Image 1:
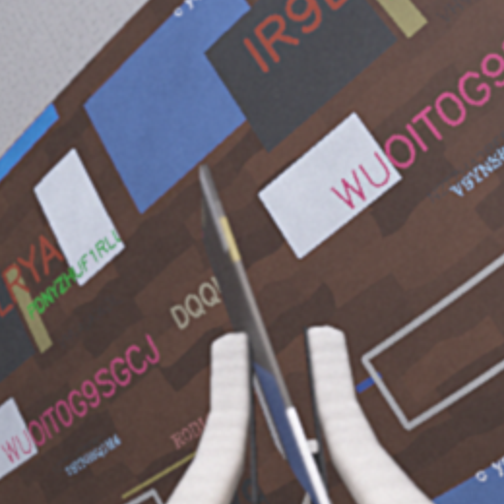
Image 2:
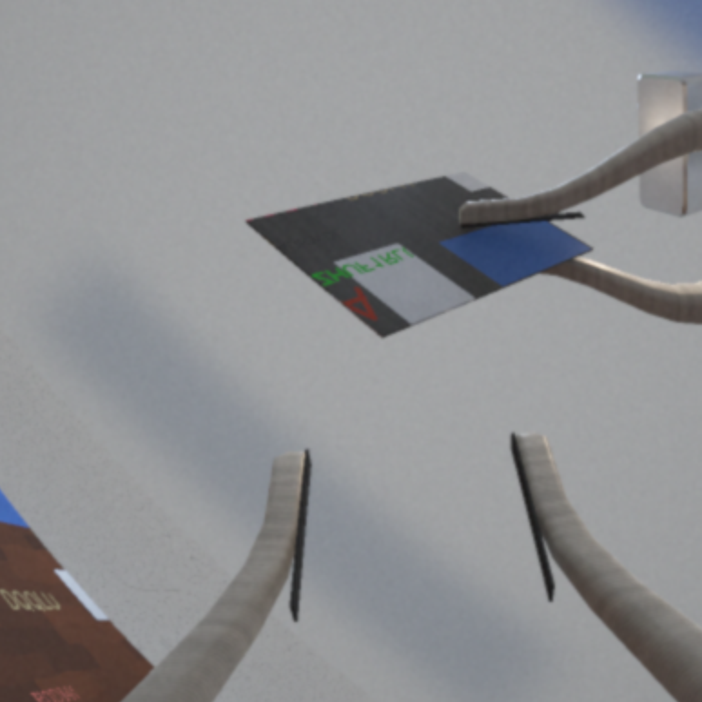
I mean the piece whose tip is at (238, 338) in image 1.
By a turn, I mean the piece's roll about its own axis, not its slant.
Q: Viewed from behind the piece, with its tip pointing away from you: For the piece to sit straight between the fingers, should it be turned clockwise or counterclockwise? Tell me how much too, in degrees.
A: clockwise, 15 deg
